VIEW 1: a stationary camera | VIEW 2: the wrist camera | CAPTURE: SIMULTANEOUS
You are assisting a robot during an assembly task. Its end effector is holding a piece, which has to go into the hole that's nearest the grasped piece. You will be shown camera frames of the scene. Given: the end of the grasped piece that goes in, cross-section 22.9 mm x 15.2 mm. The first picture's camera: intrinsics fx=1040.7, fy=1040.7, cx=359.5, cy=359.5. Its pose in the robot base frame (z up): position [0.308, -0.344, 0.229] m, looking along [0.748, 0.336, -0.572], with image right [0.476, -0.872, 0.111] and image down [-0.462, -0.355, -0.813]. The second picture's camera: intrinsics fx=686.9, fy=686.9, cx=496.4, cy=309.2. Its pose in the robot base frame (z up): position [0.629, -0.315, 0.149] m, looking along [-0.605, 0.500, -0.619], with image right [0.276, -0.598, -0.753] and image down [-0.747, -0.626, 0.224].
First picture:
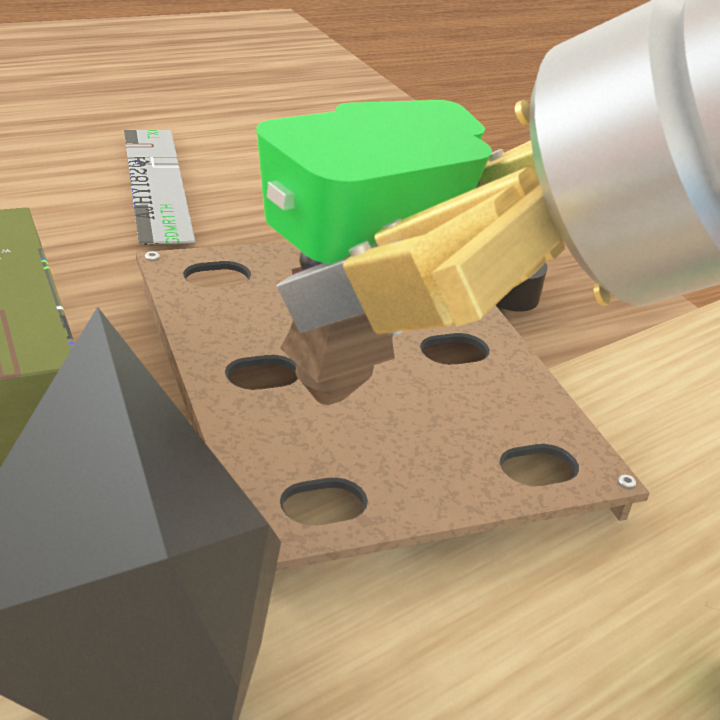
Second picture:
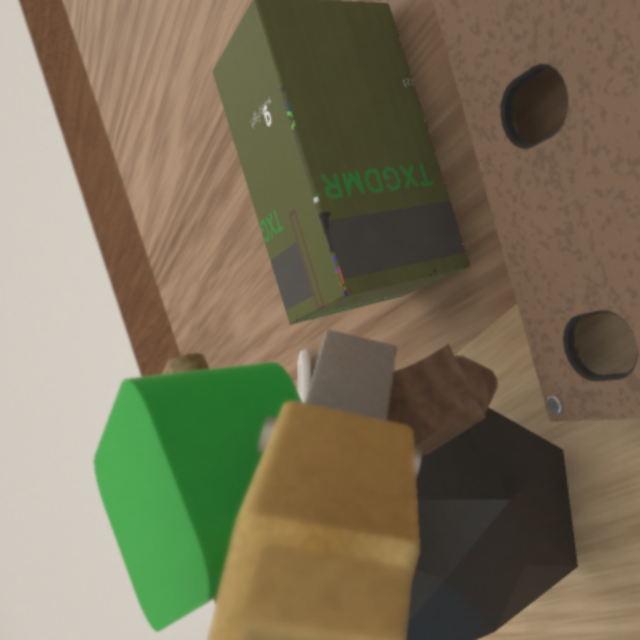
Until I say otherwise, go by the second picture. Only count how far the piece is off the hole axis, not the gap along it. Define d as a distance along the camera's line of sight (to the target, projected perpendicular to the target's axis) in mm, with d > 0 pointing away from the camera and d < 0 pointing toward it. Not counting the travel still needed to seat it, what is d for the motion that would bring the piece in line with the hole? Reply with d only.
-1
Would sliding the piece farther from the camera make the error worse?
Yes
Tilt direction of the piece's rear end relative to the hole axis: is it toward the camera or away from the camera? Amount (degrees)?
toward, 3°
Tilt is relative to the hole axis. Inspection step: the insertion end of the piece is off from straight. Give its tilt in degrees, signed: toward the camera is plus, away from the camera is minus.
-3°
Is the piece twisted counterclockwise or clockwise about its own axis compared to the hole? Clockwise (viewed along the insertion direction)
counterclockwise
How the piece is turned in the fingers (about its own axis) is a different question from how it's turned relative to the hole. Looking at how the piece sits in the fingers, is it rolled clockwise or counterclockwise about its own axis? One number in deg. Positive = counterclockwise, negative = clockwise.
-22
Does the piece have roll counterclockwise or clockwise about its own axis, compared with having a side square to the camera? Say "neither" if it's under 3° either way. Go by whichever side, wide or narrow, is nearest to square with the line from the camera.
counterclockwise
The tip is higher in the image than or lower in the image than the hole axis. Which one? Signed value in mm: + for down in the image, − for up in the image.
-2
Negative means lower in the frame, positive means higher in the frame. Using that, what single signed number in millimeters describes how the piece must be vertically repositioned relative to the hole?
-2 mm
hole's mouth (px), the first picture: (324, 500)
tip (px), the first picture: (330, 396)
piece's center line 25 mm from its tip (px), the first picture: (343, 321)
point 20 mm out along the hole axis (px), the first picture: (330, 449)
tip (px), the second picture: (485, 382)
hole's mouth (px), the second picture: (598, 346)
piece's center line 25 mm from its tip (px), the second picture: (400, 416)
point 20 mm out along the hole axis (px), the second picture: (546, 366)
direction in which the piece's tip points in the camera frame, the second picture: [0.72, -0.22, 0.66]
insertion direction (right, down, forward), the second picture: [0.75, -0.22, 0.62]
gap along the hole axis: 39 mm
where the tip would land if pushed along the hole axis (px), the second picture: (593, 341)
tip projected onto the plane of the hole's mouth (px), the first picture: (318, 498)
